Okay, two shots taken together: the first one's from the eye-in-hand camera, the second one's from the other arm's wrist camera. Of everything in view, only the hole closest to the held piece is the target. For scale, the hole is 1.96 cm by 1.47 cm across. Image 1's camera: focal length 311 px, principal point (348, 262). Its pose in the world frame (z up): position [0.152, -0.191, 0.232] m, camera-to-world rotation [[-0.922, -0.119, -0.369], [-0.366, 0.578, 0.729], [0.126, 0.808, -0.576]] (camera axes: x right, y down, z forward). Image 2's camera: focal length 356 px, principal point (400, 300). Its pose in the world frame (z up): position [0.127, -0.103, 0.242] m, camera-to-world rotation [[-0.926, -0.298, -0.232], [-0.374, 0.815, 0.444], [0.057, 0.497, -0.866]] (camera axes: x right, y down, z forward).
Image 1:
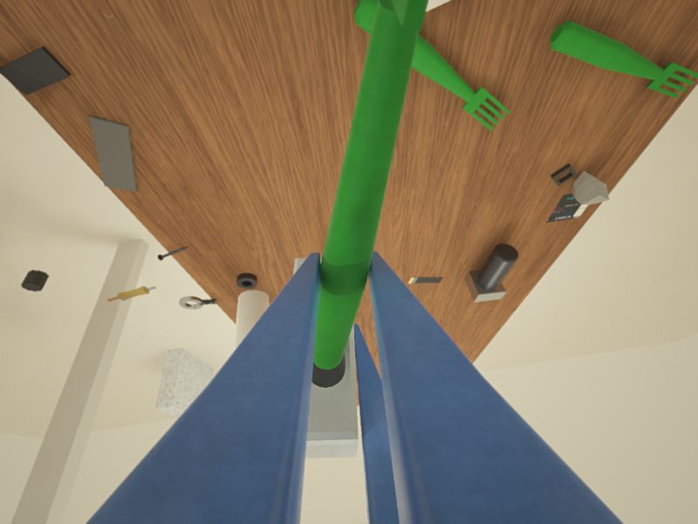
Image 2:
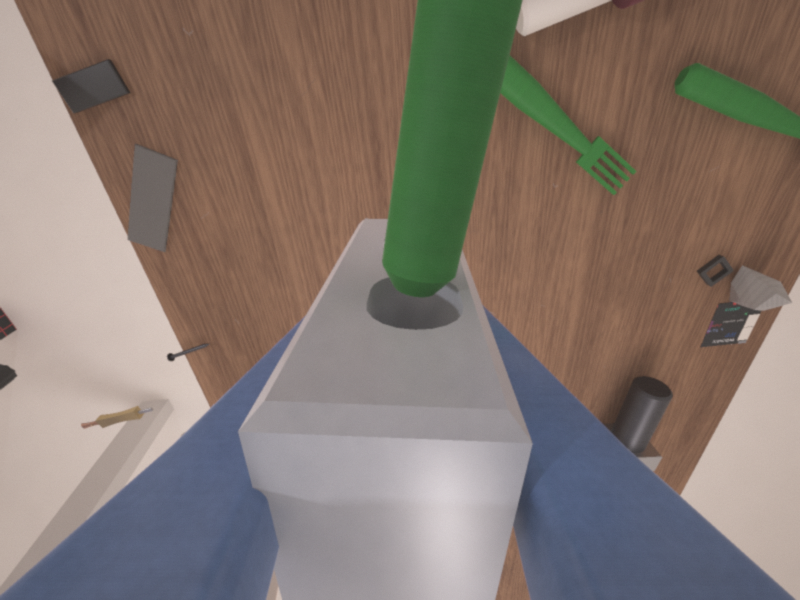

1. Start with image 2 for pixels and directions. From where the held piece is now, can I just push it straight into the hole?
Not yet. Tilt the held piece's back end 8 degrees left, pivoting on its leading end. Move the held piece 3.3 mm towards the camera. Then guide it straight in.

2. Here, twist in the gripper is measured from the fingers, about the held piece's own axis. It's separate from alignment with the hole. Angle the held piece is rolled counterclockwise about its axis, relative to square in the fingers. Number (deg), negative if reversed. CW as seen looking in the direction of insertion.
0

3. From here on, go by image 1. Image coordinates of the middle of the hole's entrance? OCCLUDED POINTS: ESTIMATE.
(326, 361)

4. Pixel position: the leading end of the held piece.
(326, 352)

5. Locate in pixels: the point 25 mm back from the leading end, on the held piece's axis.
(332, 321)

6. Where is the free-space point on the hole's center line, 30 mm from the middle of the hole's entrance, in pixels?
(320, 323)

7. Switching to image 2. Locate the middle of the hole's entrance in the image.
(414, 297)

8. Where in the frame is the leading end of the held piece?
(415, 283)

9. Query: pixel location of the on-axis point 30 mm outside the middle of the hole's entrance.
(421, 74)

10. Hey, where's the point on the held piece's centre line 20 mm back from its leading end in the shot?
(439, 154)

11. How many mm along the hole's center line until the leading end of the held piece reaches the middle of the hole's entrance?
1.0 mm

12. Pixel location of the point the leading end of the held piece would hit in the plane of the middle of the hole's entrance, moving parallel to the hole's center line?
(414, 289)

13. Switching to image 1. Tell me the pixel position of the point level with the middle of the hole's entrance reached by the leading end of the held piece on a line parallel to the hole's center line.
(326, 353)
